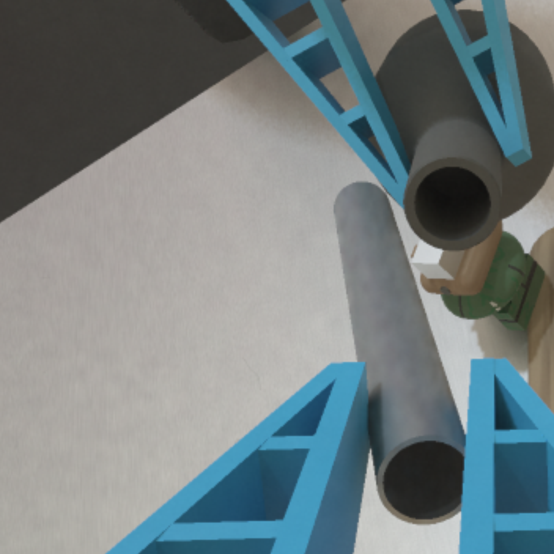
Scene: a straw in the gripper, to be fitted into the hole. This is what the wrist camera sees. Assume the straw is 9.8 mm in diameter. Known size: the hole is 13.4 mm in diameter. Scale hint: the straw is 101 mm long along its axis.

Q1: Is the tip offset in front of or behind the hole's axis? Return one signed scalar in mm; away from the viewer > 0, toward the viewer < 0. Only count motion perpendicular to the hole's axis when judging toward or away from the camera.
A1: 4.3
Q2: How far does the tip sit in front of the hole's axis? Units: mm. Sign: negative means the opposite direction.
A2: -4.3
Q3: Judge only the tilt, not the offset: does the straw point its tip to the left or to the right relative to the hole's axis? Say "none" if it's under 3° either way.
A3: left
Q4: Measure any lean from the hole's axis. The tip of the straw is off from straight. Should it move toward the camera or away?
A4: toward
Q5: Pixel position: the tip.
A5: x=362, y=209
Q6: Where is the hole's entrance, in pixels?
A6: x=452, y=204
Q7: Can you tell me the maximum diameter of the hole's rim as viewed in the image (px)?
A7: 77
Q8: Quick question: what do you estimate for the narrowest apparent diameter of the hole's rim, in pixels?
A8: 74
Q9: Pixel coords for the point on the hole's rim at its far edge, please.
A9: x=442, y=239
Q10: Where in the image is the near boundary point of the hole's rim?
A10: x=462, y=167
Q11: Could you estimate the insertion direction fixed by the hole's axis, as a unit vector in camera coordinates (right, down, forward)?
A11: [-0.02, -0.39, 0.92]
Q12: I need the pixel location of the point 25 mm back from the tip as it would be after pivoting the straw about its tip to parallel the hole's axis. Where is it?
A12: x=345, y=252
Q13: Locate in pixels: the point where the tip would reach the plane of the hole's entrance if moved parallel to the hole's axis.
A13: x=363, y=204
